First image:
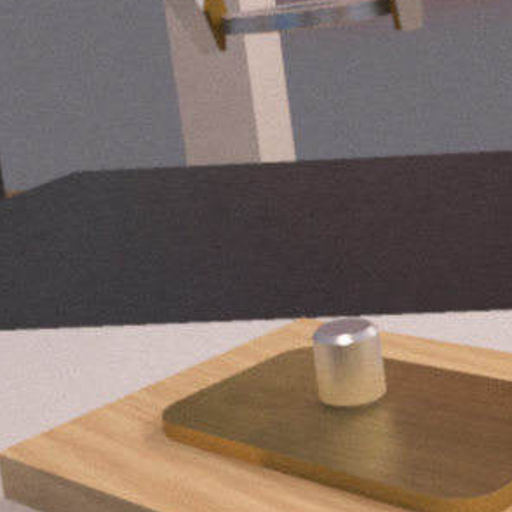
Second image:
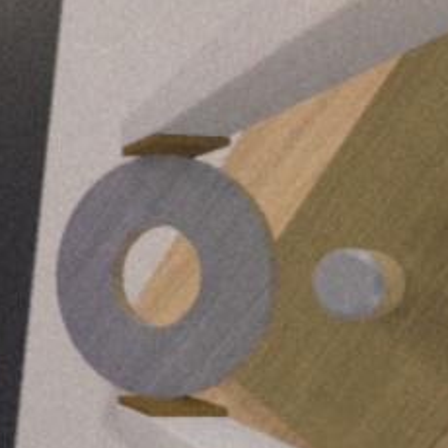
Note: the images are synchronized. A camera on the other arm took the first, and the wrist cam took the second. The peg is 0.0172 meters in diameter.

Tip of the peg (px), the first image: [344, 326]
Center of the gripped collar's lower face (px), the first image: [308, 22]
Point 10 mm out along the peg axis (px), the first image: [339, 289]
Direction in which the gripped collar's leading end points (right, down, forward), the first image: [0.13, 0.98, 0.17]
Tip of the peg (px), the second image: [344, 283]
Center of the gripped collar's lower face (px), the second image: [166, 276]
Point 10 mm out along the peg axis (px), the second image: [329, 283]
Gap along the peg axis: 77.5 mm
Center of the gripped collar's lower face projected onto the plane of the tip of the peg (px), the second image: [327, 282]
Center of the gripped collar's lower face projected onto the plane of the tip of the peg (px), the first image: [346, 321]
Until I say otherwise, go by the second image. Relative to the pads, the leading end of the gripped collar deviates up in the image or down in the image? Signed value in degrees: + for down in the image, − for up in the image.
0
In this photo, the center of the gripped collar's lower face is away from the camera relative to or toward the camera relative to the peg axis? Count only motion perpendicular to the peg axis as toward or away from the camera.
Away
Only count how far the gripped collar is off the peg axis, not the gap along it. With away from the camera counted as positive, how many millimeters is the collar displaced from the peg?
4.1 mm
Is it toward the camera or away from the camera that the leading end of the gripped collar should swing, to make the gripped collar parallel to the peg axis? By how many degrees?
0°
